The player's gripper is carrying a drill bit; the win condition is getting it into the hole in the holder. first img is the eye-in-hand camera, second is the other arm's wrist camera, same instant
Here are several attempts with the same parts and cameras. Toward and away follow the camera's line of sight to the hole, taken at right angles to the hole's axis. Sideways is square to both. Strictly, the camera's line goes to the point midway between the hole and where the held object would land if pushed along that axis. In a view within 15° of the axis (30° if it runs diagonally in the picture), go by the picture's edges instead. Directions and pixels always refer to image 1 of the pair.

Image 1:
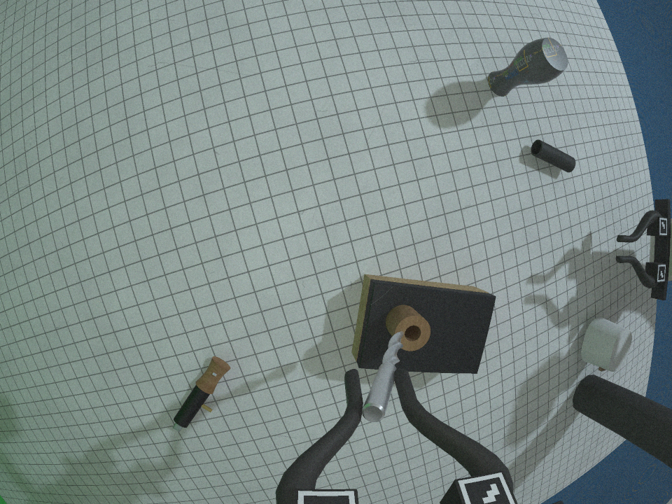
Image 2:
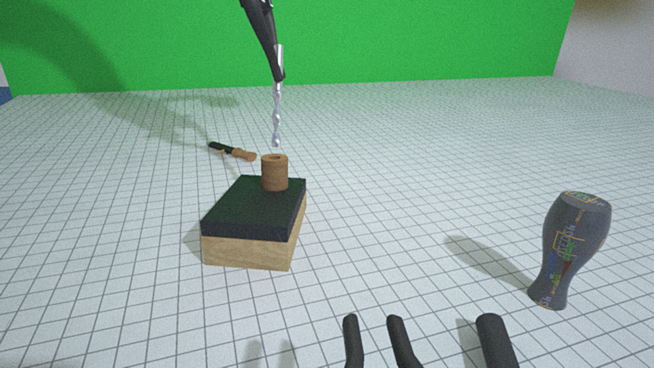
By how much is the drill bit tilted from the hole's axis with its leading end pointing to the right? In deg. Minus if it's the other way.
20
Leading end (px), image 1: (398,336)
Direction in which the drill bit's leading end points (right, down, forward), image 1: [0.27, -0.08, 0.96]

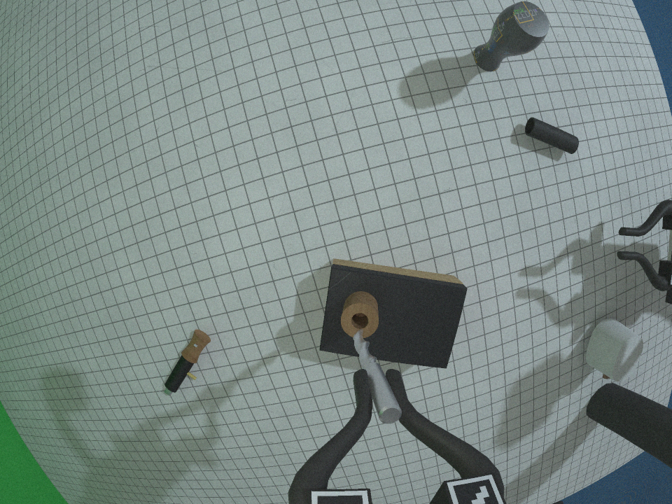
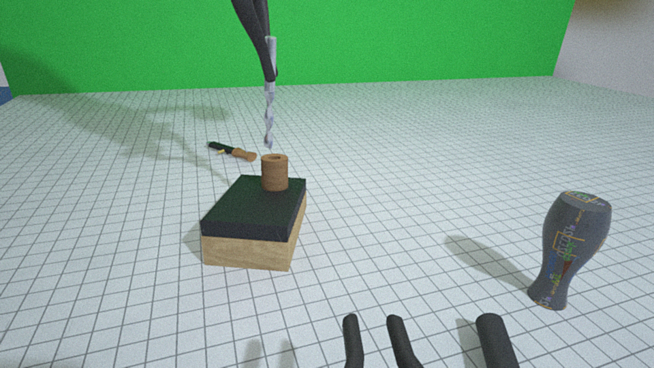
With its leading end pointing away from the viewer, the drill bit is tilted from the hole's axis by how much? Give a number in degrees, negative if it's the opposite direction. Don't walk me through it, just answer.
4
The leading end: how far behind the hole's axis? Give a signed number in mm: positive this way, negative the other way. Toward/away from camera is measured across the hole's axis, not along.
5.1
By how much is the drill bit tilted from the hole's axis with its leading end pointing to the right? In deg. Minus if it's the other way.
-9
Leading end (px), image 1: (358,334)
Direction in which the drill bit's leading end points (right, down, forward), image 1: [-0.07, -0.10, 0.99]

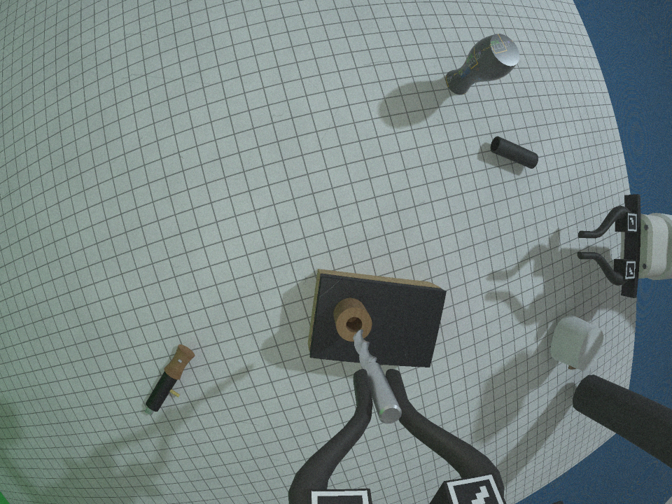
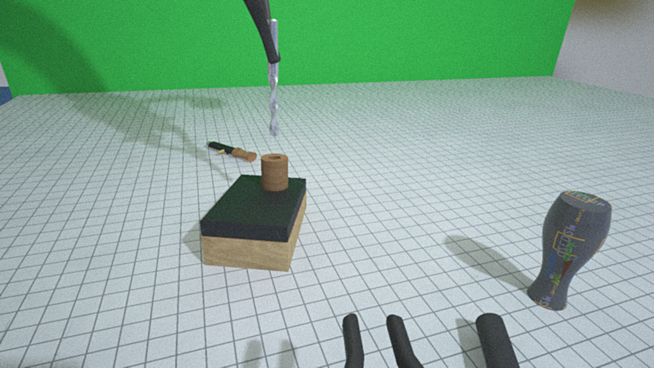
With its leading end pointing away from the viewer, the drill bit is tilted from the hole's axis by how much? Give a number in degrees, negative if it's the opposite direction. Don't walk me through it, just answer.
0
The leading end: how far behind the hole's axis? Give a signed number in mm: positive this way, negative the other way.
0.0
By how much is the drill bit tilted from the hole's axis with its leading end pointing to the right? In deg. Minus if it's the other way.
0
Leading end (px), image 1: (358,334)
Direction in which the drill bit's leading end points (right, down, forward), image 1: [-0.07, -0.10, 0.99]
